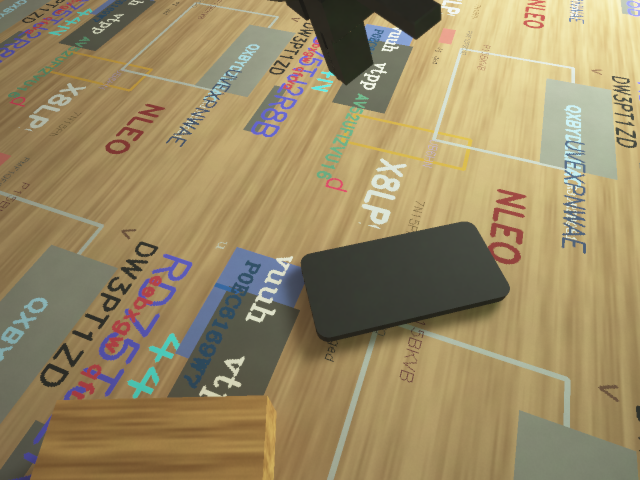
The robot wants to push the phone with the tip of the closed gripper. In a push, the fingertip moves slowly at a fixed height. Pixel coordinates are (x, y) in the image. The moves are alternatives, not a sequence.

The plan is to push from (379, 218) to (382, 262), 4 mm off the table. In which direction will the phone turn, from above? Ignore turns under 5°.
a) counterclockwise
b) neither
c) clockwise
a

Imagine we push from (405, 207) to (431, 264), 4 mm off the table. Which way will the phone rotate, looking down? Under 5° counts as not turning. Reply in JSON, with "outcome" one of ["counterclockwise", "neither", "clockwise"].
{"outcome": "clockwise"}

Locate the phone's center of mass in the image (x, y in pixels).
(401, 276)
